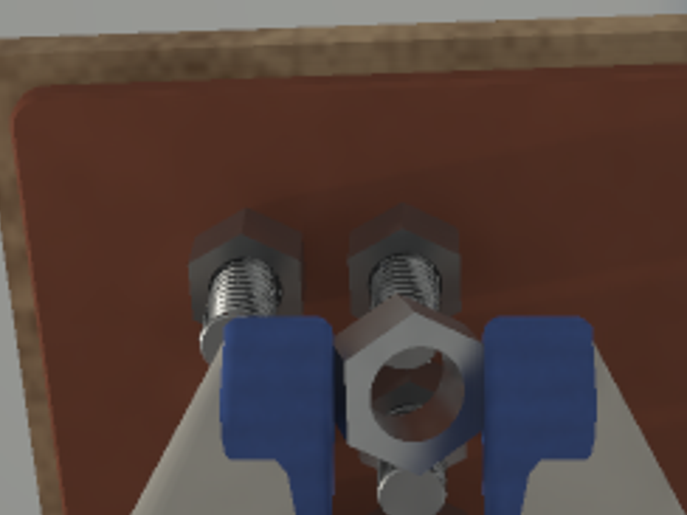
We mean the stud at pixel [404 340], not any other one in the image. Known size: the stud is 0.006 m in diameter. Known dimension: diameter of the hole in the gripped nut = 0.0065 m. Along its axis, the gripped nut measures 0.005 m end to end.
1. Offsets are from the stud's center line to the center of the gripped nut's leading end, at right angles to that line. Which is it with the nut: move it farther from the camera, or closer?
Move it farther from the camera, 8.1 mm.

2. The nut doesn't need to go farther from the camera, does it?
Yes, it does.

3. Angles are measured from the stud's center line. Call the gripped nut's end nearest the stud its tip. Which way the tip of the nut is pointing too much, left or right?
It points too much to the left.

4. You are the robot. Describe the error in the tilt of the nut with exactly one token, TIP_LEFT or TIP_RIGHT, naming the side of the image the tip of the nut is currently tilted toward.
TIP_LEFT

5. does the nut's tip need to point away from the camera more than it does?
no
